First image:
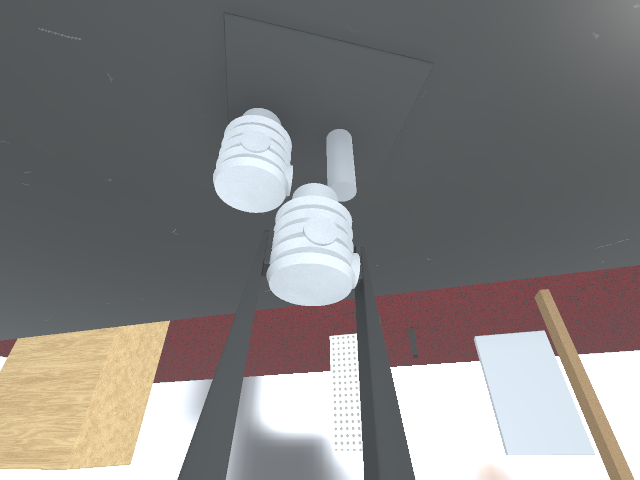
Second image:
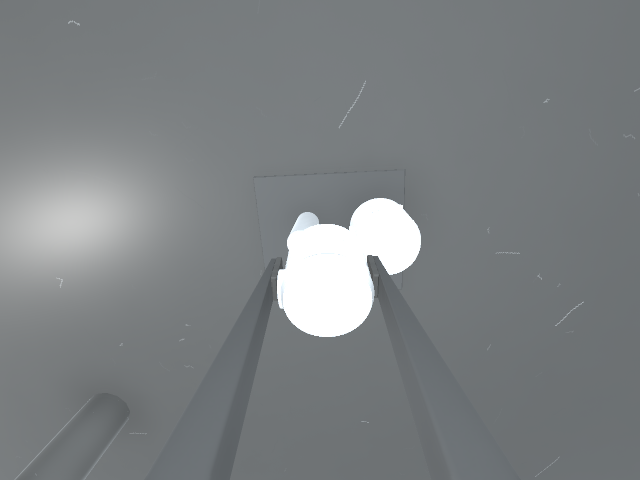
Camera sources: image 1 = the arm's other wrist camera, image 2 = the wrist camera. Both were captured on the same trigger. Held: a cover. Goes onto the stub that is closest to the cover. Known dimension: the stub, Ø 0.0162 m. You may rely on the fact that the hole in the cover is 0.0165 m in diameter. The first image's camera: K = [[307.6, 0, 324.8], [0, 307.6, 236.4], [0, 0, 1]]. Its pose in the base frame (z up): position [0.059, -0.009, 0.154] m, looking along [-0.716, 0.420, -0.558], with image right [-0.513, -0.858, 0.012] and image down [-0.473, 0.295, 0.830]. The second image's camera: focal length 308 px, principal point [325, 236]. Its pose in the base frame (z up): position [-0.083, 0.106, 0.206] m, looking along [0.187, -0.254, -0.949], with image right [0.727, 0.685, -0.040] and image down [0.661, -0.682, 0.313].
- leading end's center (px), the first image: [315, 200]
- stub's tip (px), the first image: [342, 192]
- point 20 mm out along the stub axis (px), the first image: [343, 220]
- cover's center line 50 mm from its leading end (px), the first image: [311, 280]
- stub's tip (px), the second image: [300, 243]
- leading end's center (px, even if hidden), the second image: [325, 245]
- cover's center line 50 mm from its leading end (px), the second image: [327, 296]
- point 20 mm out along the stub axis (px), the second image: [296, 256]
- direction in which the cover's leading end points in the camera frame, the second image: [-0.01, -0.40, 0.92]
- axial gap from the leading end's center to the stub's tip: 7.6 mm
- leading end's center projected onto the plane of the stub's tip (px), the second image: [326, 240]
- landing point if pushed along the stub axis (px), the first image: [315, 189]

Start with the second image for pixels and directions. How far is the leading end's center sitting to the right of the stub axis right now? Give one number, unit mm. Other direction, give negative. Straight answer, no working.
+14.1

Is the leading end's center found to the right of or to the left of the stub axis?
right

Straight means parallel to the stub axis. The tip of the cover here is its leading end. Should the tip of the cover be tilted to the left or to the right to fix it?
The tip should be tilted to the right.

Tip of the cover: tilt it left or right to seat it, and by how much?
Right by 4°

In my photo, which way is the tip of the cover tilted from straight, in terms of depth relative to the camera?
Toward the camera

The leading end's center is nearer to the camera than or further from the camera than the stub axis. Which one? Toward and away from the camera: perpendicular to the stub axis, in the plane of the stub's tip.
nearer

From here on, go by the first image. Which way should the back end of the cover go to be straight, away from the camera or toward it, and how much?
Away from the camera, 6 degrees.
